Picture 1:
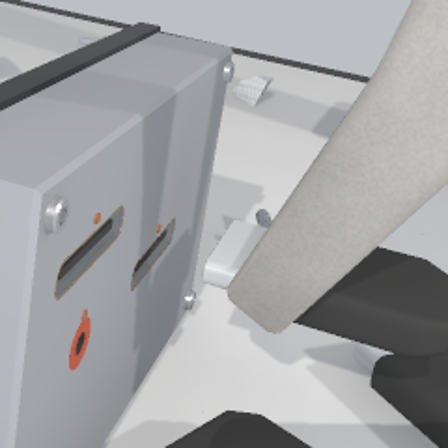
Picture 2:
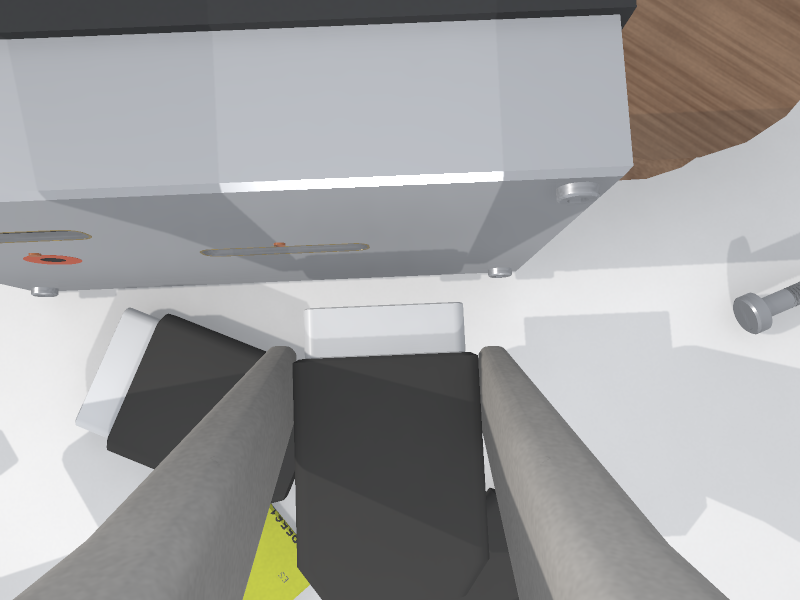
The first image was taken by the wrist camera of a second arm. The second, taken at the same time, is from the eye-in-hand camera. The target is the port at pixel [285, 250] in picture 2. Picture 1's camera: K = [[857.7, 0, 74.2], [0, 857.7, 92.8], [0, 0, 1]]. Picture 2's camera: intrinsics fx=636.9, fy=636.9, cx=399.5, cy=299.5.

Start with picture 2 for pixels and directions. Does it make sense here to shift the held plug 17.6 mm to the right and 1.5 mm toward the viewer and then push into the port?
Not yet. That move goes the wrong way. Move the held plug 17.6 mm to the left and 1.5 mm toward the viewer. Then guide it straight in.
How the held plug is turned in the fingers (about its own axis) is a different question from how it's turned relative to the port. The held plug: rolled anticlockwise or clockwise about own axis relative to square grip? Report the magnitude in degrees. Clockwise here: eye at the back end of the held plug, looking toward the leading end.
0 degrees
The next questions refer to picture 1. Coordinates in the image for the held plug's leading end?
(218, 249)
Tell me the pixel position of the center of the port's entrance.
(154, 252)
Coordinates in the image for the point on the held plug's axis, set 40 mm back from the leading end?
(396, 299)
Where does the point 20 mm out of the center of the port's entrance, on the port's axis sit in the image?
(243, 278)
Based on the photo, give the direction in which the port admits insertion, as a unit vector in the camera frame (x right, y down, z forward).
[-0.91, -0.21, 0.35]
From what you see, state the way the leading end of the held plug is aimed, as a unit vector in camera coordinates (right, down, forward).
[-0.91, -0.21, 0.35]
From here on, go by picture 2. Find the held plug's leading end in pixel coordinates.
(383, 306)
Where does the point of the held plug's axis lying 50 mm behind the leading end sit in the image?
(394, 588)
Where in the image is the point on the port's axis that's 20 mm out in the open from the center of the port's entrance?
(288, 360)
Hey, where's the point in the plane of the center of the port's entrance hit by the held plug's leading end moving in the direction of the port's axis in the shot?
(381, 249)
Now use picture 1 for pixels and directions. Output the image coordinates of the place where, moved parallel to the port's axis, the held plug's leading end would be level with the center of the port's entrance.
(175, 236)
